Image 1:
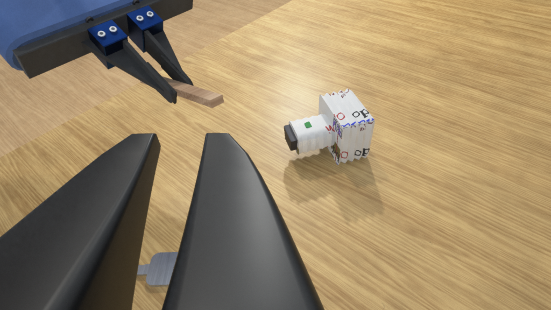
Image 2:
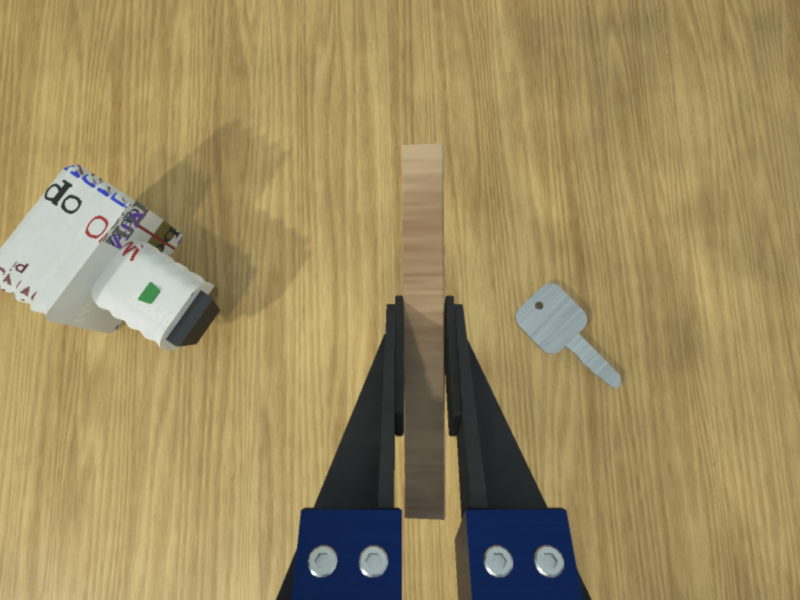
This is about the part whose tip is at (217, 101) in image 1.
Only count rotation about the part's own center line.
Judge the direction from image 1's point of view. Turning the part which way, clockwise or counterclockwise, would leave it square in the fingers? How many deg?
Counterclockwise, 7°

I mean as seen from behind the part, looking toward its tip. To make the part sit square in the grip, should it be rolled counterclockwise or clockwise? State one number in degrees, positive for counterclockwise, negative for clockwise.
-7

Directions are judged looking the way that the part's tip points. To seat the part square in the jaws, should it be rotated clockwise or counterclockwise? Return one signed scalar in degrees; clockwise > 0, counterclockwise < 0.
7
